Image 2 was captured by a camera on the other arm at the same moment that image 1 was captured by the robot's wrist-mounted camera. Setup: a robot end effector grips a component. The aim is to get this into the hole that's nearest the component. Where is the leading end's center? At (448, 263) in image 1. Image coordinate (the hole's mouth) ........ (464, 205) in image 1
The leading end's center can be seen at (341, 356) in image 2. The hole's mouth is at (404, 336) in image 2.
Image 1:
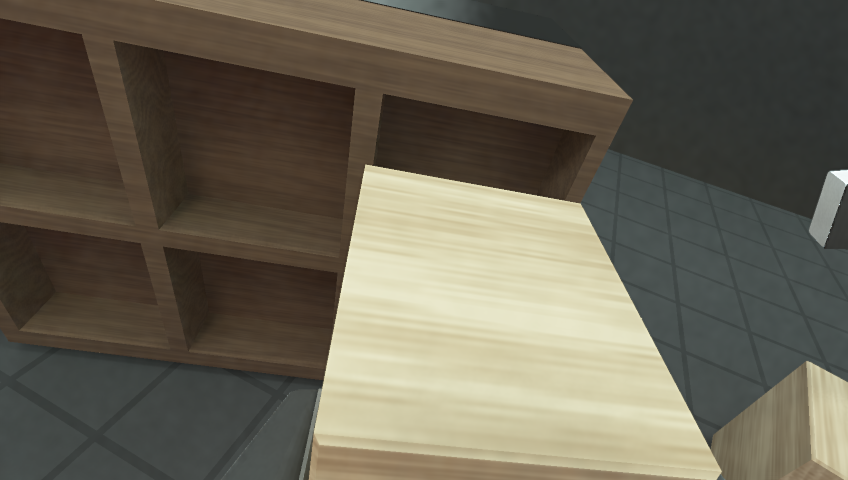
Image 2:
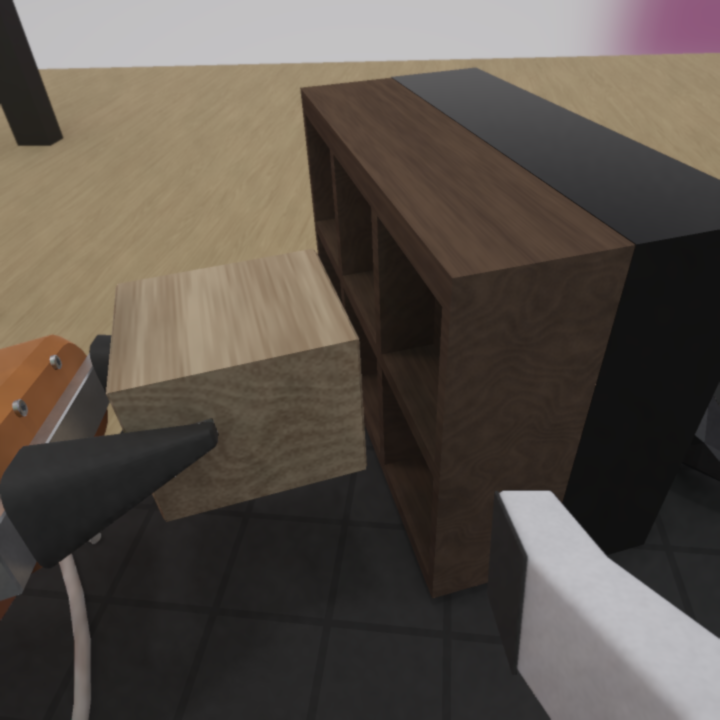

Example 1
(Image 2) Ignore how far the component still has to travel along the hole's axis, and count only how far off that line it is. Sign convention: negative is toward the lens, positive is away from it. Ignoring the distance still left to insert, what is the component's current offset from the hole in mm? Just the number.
7.4
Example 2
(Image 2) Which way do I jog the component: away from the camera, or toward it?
toward
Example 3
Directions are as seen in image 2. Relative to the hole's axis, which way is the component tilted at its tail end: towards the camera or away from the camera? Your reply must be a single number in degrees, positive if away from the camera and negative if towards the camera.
-1
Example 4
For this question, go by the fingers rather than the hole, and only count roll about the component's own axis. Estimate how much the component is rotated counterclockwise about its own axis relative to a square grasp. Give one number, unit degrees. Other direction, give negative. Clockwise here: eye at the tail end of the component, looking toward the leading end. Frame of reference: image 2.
-16
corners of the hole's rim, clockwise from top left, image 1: (382, 93), (596, 135), (523, 286), (359, 260)
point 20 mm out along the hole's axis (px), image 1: (469, 245)
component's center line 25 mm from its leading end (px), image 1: (454, 333)
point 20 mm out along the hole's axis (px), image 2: (347, 347)
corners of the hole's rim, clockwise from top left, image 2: (377, 215), (442, 306), (434, 462), (381, 354)
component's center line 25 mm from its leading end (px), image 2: (268, 372)
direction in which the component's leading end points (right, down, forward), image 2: [0.96, -0.21, 0.19]
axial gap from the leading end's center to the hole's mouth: 2.15 cm
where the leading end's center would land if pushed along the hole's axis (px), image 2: (401, 344)
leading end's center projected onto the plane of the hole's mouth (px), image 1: (446, 219)
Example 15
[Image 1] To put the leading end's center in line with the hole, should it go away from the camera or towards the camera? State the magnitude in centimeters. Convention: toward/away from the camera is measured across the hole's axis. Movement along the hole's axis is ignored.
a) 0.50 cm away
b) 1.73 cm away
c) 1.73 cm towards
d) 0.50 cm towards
d
